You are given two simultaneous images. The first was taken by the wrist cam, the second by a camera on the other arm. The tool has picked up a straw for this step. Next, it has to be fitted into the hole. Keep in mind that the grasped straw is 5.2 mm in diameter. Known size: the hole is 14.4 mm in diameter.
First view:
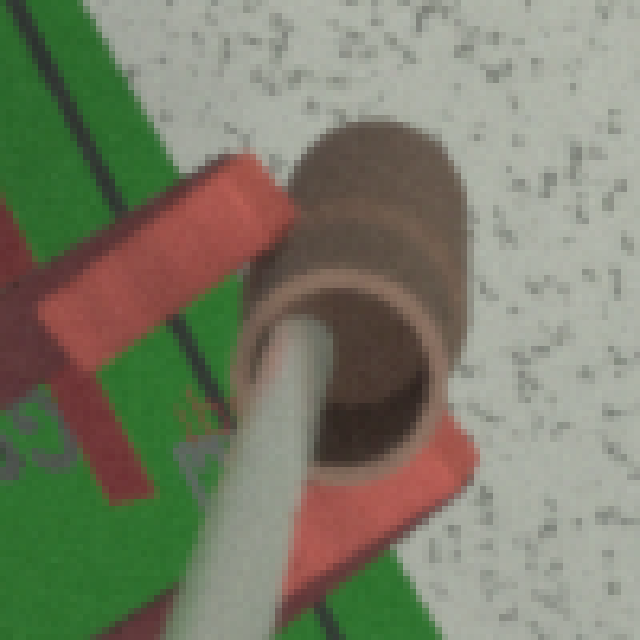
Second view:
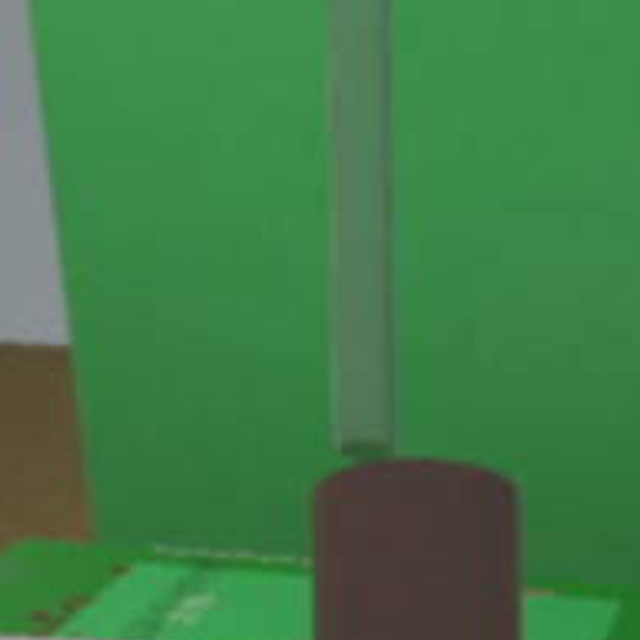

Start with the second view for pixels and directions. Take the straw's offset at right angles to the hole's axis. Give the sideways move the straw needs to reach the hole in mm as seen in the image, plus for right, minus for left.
+4.0 mm
